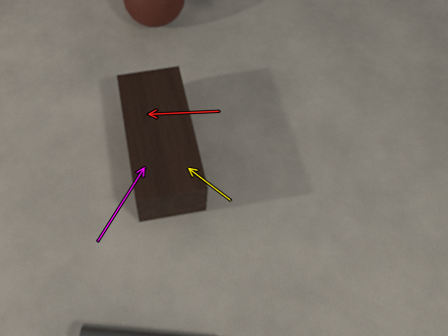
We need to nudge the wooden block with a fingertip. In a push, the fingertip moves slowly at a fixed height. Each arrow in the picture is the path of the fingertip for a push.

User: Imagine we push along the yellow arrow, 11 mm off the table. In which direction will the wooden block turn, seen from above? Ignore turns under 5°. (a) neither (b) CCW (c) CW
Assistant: c
